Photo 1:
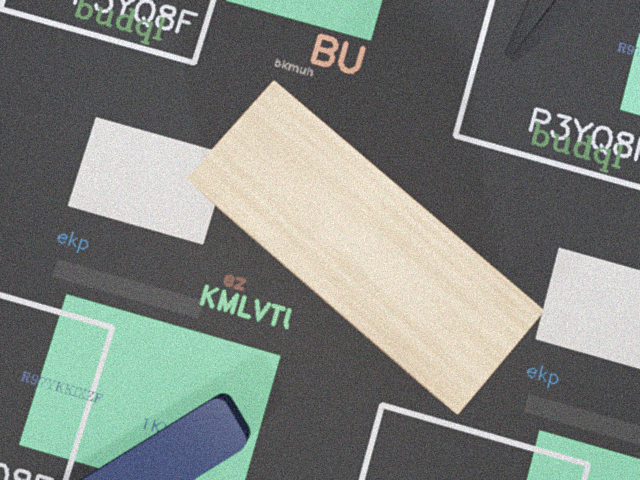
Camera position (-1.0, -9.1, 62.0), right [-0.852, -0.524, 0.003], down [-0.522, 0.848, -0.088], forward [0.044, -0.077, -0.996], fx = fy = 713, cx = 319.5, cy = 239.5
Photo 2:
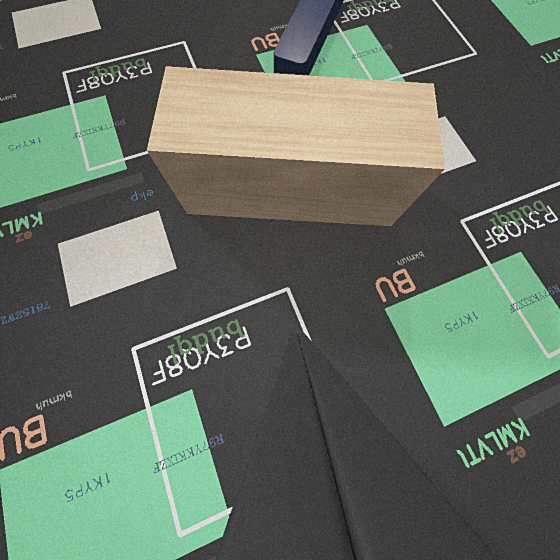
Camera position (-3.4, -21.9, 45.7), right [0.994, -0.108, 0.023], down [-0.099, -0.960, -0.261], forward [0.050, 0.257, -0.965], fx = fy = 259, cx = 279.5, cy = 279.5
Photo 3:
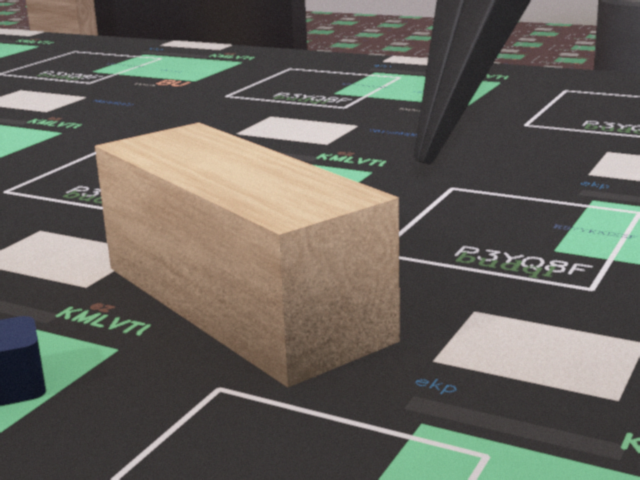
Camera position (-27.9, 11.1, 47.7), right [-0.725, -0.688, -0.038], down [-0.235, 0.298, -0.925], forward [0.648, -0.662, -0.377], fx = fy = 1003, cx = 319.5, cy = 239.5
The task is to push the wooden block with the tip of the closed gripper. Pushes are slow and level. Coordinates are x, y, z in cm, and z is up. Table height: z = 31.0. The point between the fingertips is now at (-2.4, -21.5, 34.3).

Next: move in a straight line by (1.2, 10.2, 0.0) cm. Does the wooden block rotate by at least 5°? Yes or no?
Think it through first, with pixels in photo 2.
The push goes from (296, 338) to (295, 142).
In photo 2, it goes mostly up.
The center of mass is at (294, 157). Projected to the push's height, it's at (295, 148).
The push's line passes through the center of mass.
Pushing up, through the center of mass, slides it with almost no turn.
Answer: No

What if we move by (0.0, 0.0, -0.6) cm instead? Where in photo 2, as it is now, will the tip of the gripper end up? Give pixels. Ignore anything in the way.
(296, 338)

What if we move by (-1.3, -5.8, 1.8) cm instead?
(284, 532)

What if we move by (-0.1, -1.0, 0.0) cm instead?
(298, 362)

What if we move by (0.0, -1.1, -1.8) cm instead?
(296, 362)
